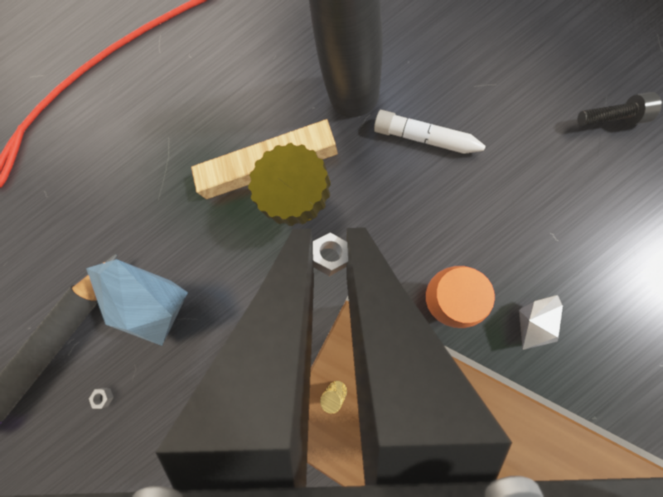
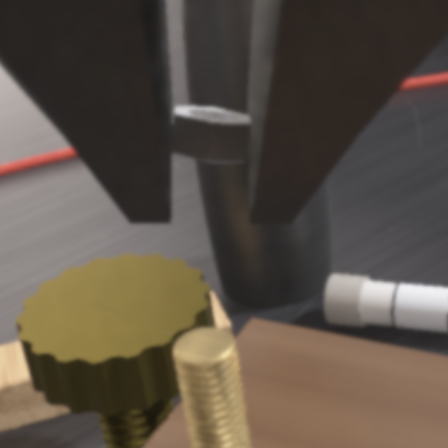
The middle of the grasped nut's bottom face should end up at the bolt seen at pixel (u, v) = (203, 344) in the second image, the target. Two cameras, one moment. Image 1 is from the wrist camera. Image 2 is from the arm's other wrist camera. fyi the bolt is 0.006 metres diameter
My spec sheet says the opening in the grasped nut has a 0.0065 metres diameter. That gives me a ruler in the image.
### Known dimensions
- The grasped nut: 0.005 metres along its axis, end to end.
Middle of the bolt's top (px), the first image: (330, 402)
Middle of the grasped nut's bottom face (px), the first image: (328, 258)
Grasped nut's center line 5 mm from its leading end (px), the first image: (330, 251)
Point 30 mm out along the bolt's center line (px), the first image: (308, 440)
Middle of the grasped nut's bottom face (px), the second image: (207, 154)
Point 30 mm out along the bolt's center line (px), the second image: (150, 36)
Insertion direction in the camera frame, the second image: [0.15, 0.88, 0.45]
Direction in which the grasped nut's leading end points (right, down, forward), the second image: [-0.13, 0.96, 0.25]
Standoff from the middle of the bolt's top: 1.9 mm
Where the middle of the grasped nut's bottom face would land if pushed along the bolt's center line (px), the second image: (209, 167)
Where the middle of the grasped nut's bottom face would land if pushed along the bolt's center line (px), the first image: (329, 259)
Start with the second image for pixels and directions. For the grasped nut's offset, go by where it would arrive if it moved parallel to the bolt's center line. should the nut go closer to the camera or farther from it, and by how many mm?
closer to the camera, 38.6 mm
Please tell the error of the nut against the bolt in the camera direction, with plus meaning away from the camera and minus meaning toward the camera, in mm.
+38.6 mm
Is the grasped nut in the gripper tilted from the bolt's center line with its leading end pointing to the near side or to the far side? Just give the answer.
Near side
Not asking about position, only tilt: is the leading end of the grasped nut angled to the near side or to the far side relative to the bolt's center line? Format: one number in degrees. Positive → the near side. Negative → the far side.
12
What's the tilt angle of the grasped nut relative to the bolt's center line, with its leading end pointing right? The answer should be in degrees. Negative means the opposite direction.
-16
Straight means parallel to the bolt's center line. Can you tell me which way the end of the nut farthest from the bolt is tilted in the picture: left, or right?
Right
